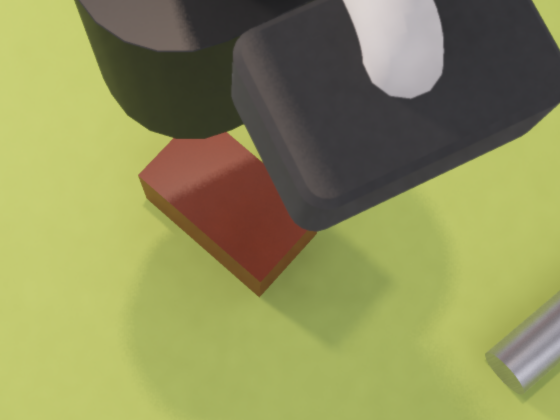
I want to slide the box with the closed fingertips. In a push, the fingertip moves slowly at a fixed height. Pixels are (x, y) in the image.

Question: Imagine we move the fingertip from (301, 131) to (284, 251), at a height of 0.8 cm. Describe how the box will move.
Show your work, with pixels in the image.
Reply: In the image, it goes mostly down.
The center of mass is at (230, 205). Projected to the push's height, it's at (231, 212).
The push's line passes right of the center of mass.
Pushing down, right of the center of mass, turns it clockwise.
Answer: It slides, and turns clockwise by about 35° (seen from above).
